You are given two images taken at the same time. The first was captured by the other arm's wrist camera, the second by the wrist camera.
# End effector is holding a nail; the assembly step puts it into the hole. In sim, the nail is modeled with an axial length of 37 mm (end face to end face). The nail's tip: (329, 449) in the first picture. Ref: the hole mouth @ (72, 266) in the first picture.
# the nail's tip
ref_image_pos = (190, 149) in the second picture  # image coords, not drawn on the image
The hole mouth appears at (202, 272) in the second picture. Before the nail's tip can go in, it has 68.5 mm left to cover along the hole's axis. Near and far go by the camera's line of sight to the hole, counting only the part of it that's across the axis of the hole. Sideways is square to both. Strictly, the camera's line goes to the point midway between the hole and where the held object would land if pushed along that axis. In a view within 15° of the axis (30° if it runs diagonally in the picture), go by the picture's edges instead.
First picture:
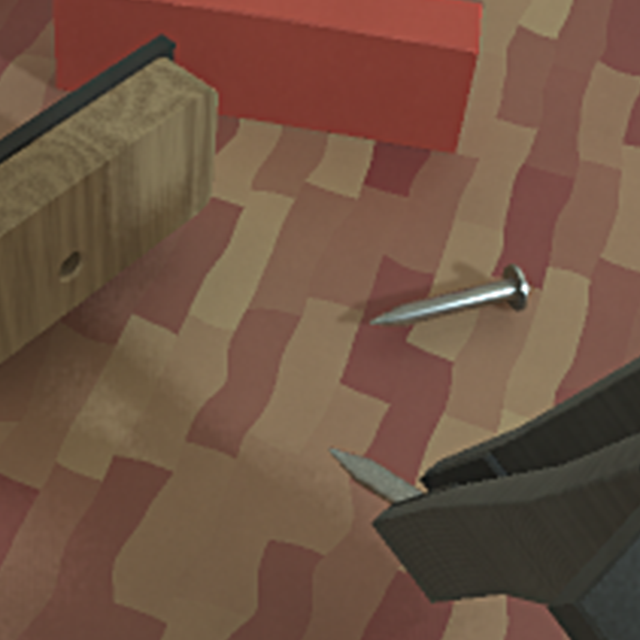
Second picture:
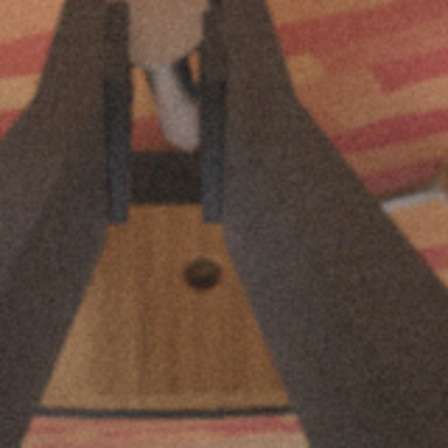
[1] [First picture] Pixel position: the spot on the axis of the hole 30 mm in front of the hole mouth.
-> (176, 348)

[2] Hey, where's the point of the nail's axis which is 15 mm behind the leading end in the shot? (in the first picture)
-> (395, 491)

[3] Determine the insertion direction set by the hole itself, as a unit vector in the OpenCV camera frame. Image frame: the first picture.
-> [-0.73, -0.54, 0.41]

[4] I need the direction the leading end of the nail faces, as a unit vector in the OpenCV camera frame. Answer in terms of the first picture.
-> [-0.79, -0.47, 0.40]

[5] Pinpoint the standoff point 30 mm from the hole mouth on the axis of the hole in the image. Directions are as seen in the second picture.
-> (200, 217)

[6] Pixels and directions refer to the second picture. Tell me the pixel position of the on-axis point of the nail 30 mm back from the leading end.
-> (161, 48)

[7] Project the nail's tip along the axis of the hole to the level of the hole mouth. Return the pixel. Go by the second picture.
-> (198, 294)

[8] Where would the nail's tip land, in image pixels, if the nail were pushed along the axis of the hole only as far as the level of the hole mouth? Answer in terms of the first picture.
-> (74, 250)

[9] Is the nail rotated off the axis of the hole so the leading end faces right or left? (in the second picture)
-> Right

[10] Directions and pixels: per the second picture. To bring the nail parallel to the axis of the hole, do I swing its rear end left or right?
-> Right

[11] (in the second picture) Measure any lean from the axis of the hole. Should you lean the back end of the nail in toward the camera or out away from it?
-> away

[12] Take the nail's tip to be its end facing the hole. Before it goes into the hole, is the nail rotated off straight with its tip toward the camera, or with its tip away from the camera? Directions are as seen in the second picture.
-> It's rotated with its tip away from the camera.

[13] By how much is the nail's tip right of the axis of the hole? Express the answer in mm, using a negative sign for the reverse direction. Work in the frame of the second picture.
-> -1.0

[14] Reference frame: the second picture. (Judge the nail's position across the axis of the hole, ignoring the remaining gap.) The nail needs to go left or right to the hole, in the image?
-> Right

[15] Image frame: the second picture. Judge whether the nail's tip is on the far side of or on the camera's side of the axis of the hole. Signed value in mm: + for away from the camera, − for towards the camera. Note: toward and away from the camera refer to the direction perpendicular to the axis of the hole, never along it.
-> -4.4

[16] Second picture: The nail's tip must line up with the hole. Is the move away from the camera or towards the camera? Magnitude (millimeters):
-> Away, 4.4 mm
